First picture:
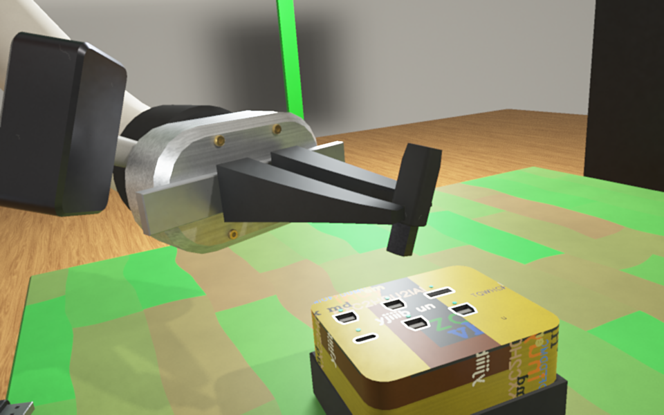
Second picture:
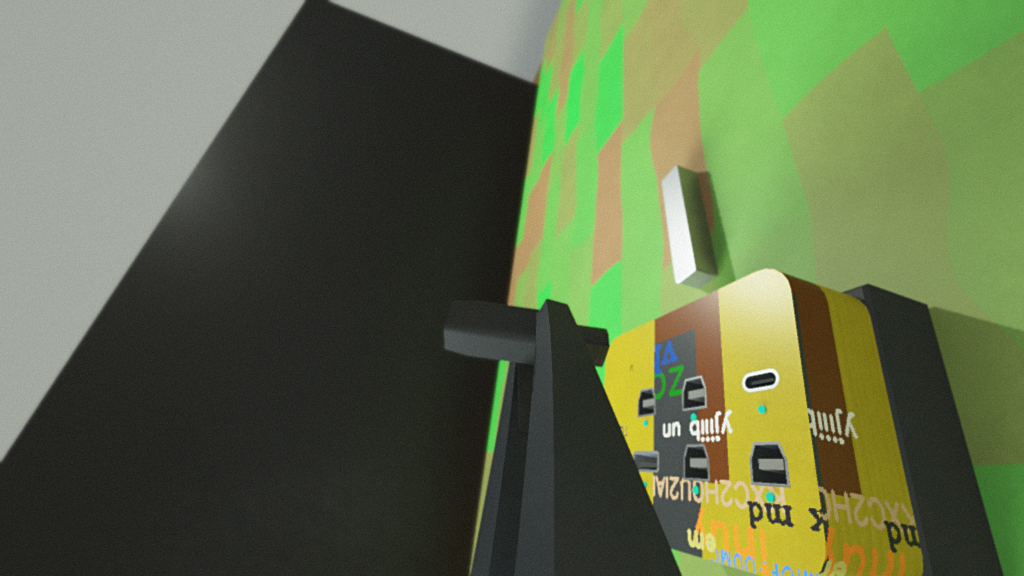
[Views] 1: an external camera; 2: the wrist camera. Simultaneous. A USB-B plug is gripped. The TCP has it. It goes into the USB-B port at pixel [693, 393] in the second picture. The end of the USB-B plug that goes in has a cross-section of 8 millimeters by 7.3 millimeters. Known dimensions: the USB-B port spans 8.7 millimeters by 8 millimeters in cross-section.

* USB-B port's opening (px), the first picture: [416, 323]
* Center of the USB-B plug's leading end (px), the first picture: [399, 253]
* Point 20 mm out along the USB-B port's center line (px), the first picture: [415, 278]
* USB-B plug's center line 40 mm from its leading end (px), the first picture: [424, 147]
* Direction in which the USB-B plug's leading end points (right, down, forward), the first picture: [-0.20, 0.96, 0.17]
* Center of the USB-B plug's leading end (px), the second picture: [605, 346]
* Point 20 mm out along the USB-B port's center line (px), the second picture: [633, 378]
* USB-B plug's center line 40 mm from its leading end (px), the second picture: [451, 325]
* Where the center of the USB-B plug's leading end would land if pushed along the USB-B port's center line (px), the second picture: [715, 374]
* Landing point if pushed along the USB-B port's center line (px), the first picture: [403, 333]
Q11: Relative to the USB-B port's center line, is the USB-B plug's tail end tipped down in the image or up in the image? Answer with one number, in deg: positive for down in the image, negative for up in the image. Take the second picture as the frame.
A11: 6
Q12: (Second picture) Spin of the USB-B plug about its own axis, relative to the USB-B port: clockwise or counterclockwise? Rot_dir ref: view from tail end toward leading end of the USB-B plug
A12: Counterclockwise
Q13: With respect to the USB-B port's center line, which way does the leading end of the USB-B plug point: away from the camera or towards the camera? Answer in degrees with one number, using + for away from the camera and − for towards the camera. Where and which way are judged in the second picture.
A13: -16
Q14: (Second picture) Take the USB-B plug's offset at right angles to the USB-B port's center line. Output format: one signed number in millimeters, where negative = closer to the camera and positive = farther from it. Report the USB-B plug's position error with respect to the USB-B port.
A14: -7
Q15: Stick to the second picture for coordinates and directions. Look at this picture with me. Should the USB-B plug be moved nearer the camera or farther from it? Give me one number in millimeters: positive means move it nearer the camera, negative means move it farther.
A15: -7 mm
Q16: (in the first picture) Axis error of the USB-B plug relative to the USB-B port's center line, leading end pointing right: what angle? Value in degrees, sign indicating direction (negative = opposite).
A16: -15
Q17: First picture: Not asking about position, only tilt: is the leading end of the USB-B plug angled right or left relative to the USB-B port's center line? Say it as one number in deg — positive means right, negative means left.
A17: -15
